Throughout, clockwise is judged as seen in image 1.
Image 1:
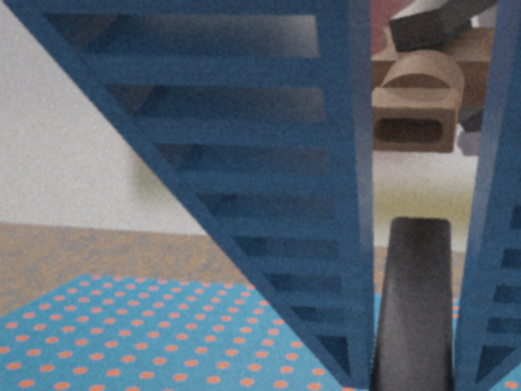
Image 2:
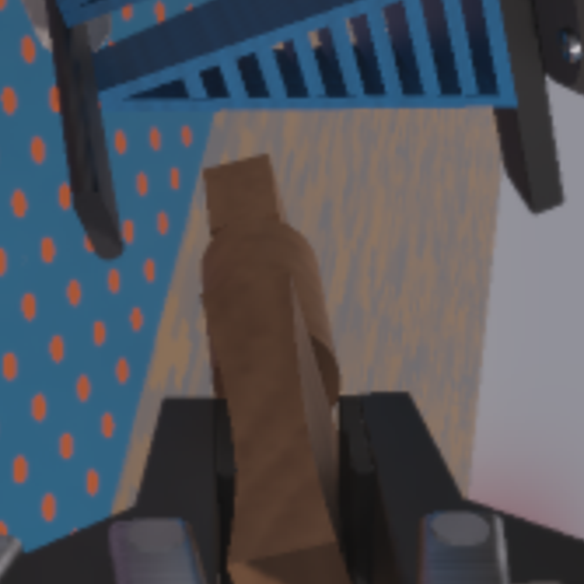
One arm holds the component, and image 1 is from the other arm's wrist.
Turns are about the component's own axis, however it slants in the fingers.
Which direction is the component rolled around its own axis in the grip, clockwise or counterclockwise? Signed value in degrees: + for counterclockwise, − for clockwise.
-13
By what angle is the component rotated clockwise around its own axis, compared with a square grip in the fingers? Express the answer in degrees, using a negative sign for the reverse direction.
13
